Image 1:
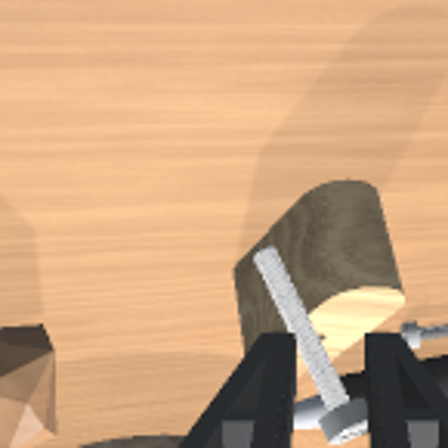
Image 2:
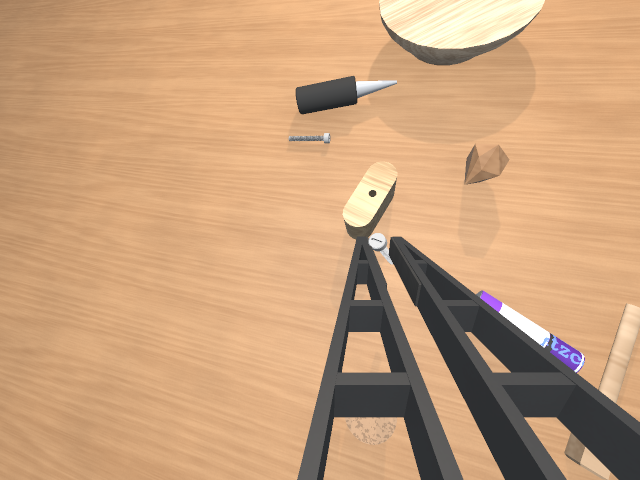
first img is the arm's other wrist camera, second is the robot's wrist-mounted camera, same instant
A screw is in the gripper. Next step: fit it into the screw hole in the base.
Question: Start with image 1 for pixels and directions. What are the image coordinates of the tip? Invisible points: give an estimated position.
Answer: (264, 252)
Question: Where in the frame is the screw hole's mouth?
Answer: (314, 338)
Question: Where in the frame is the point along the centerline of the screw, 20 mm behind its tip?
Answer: (317, 361)
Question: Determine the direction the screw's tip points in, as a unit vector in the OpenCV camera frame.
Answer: [-0.44, -0.81, 0.40]
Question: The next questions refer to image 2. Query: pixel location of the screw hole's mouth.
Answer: (372, 193)
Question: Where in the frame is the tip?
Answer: (392, 261)
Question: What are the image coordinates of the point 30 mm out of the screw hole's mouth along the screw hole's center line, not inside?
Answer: (372, 164)
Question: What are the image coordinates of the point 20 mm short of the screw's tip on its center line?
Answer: (383, 249)
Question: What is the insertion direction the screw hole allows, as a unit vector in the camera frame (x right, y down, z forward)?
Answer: [0.18, 0.31, 0.93]
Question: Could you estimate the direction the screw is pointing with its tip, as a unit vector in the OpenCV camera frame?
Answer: [0.44, 0.35, 0.83]
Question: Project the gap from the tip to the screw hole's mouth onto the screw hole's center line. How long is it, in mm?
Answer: 1 mm
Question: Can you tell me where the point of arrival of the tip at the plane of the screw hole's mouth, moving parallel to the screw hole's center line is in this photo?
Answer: (392, 261)
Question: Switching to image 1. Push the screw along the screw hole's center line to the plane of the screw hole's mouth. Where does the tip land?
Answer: (263, 249)
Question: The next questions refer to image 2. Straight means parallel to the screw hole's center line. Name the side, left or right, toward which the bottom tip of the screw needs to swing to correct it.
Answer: left
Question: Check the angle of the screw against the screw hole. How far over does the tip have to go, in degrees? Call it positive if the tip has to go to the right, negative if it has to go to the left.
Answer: -16°
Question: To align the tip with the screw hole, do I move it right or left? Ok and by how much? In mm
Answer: Left, 14 mm
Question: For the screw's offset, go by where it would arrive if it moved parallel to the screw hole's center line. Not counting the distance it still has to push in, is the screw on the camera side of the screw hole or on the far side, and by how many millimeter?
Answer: On the camera side, 40 mm.
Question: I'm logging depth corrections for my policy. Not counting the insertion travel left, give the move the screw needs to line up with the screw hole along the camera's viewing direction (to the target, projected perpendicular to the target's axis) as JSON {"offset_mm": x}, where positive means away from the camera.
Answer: {"offset_mm": 40}
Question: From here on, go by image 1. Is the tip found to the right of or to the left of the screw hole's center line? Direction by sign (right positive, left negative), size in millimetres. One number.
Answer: -6
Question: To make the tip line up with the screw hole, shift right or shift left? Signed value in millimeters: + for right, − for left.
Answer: +6
